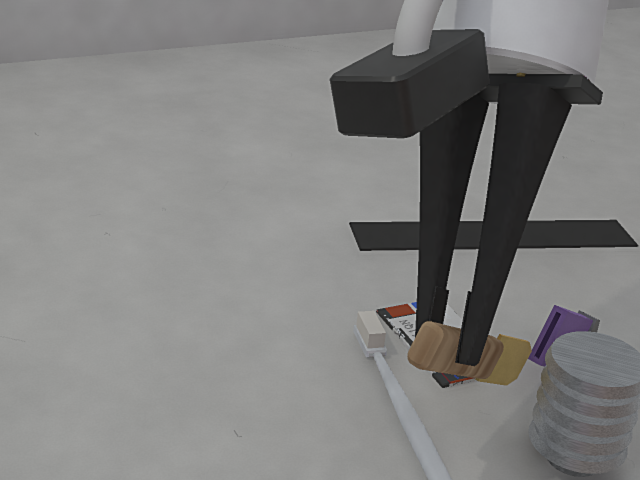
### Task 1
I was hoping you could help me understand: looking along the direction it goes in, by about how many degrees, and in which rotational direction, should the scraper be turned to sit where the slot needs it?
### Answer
2° counterclockwise
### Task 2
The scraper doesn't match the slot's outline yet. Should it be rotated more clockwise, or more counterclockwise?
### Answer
It should be rotated more counterclockwise.
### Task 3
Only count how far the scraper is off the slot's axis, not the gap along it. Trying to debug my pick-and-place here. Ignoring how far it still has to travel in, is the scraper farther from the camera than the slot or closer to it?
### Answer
Farther
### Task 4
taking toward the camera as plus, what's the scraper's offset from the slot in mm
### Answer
-4 mm
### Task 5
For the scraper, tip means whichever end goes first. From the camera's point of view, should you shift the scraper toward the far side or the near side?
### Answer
The near side
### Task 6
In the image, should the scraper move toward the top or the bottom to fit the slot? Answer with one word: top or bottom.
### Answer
top
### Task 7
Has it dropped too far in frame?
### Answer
Yes
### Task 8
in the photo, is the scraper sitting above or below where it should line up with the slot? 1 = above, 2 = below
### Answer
2
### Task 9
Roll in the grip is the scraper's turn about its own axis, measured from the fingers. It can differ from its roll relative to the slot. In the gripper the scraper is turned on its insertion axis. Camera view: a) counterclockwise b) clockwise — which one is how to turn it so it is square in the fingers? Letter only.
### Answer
a
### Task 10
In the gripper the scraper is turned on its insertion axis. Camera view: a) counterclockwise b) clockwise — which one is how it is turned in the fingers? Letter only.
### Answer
b
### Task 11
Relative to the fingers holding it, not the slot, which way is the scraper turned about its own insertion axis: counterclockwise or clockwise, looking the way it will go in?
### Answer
Clockwise
